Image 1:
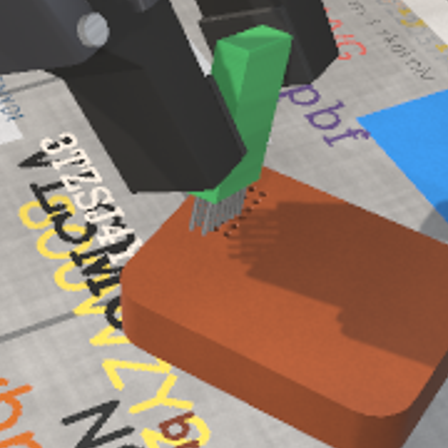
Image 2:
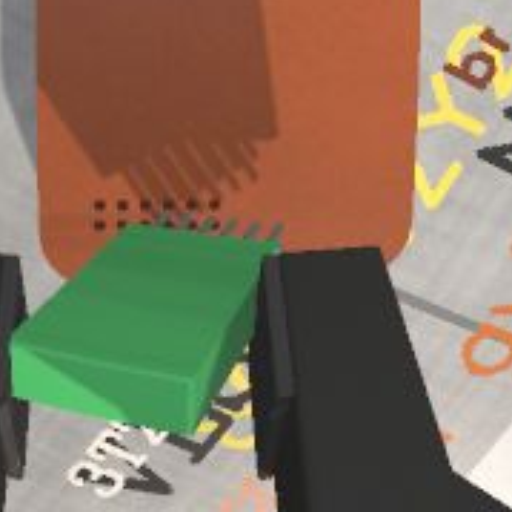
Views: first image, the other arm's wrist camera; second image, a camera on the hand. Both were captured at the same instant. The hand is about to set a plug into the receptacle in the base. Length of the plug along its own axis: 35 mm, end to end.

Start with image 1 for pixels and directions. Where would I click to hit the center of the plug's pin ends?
(215, 221)
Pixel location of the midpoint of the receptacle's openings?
(239, 211)
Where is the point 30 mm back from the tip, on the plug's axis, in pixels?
(250, 63)
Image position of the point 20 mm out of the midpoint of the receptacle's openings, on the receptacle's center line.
(244, 127)
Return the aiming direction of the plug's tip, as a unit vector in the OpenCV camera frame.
[-0.18, 0.87, 0.47]
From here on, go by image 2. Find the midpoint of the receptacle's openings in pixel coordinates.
(156, 215)
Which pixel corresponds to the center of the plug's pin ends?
(222, 231)
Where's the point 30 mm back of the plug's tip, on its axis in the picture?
(116, 365)
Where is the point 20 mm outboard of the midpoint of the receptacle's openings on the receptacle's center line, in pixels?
(159, 295)
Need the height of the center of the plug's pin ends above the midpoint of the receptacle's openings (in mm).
3 mm
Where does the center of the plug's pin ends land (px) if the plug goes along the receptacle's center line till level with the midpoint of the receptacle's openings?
(220, 221)
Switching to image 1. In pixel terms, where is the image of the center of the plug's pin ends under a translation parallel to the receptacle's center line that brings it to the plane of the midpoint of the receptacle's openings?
(214, 231)
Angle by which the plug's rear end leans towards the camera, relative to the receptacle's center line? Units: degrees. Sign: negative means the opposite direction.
-19
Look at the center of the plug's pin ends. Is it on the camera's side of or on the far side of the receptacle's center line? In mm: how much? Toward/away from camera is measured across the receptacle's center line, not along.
camera's side, 6 mm
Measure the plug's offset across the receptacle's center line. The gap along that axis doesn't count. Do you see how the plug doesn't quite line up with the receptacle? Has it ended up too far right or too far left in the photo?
It's ended up too far left.
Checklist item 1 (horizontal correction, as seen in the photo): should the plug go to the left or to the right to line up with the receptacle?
Right
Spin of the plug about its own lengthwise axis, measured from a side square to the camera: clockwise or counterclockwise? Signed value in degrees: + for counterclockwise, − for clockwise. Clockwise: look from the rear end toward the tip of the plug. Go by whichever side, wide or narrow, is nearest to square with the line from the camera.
-24
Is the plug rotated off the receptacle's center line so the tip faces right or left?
left
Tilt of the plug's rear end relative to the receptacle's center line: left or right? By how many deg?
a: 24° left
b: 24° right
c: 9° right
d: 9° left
c
